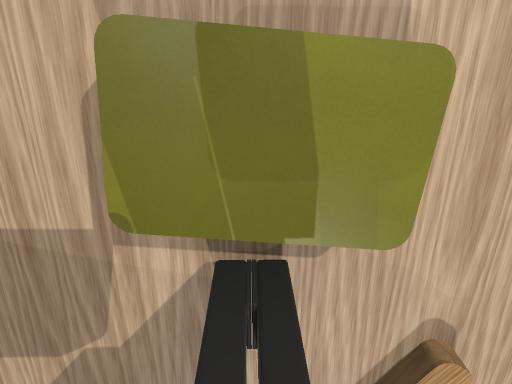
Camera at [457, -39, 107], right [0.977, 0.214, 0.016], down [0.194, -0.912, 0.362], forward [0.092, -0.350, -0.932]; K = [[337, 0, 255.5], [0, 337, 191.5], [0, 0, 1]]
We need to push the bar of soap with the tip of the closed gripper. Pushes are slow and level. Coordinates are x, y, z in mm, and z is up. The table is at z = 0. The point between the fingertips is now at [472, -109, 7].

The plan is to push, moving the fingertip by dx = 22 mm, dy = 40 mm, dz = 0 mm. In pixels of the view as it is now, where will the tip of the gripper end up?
[345, 187]

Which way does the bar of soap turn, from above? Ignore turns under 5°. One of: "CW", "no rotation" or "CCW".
CCW
